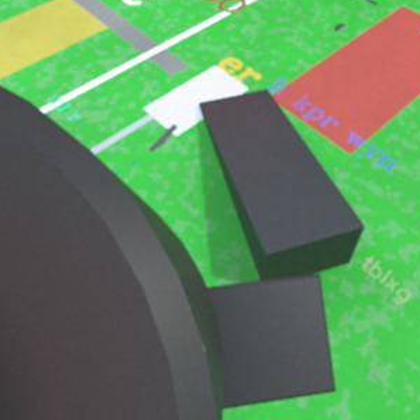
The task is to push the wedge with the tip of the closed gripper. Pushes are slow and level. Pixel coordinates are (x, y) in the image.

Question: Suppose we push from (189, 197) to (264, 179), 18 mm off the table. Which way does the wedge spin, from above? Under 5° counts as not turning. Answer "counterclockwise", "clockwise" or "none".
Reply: none
